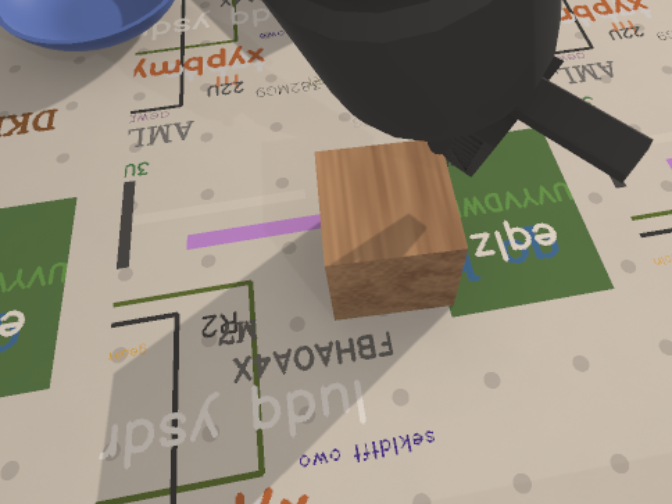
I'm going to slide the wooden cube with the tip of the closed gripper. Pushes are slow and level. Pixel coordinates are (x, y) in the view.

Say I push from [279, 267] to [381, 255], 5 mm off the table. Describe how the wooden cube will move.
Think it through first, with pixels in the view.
In the view, it goes mostly right.
The center of mass is at [386, 231]. Projected to the push's height, it's at [386, 253].
The push's line passes through the center of mass.
Pushing right, through the center of mass, slides it with almost no turn.
Answer: It slides along with almost no turn.
